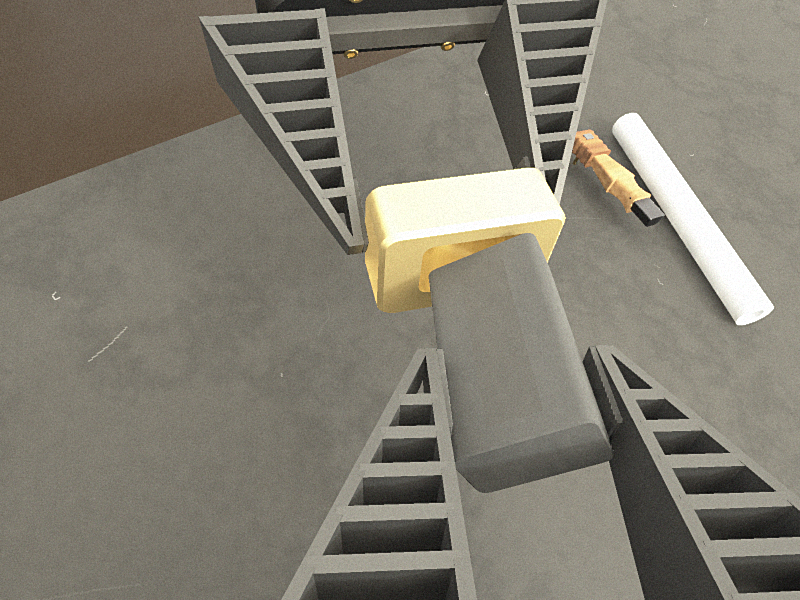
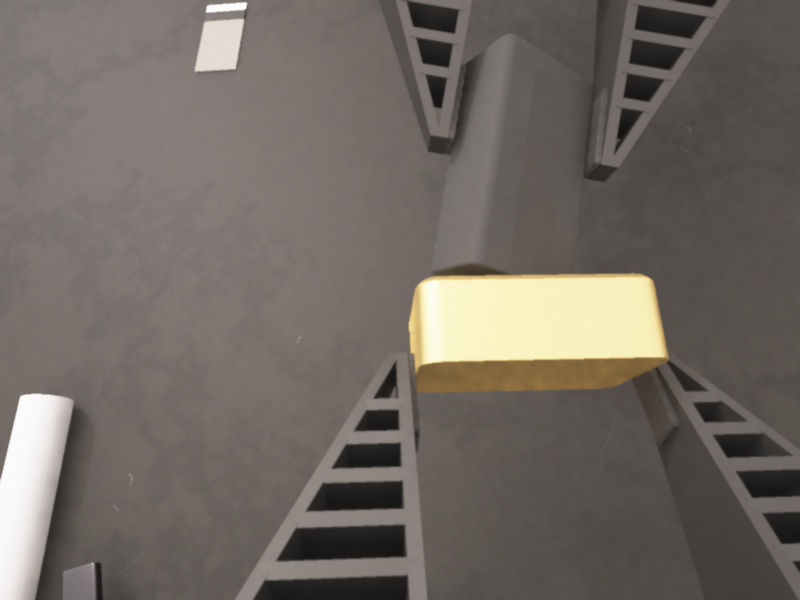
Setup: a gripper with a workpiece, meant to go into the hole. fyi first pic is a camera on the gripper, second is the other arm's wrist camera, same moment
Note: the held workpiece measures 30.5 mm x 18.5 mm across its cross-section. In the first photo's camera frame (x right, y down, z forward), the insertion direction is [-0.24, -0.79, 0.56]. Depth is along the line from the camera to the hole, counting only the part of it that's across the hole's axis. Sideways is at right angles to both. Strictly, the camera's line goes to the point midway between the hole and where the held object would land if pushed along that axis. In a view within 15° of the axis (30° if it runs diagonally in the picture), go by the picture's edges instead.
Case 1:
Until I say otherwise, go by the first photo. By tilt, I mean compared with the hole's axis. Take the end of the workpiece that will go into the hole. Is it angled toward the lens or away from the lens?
Away from the lens

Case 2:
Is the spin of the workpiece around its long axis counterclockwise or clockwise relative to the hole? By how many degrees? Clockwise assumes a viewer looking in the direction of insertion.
counterclockwise, 29 degrees

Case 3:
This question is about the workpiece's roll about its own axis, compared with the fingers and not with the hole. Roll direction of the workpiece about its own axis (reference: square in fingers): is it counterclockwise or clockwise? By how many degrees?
counterclockwise, 29 degrees

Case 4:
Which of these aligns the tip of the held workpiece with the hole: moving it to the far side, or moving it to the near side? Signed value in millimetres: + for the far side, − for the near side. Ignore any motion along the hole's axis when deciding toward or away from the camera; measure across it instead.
-2.0

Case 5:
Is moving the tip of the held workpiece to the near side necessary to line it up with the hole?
yes

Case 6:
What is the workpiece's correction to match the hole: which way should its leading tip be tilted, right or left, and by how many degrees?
Left, 7 degrees

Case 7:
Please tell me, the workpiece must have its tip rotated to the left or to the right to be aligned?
To the left.
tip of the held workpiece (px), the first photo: [489, 273]
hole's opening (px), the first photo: [475, 263]
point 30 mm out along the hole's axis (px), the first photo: [513, 356]
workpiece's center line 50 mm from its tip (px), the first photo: [527, 434]
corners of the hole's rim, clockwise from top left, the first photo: [423, 248], [537, 231], [520, 276], [417, 293]
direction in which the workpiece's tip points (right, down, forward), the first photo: [-0.05, -0.72, 0.69]
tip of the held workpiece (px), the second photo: [500, 285]
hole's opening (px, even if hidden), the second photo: [515, 297]
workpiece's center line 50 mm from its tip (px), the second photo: [527, 97]
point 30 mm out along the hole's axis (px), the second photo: [503, 185]
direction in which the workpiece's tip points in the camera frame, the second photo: [-0.17, 0.96, -0.20]
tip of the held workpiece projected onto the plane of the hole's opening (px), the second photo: [501, 299]
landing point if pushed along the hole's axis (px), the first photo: [485, 263]
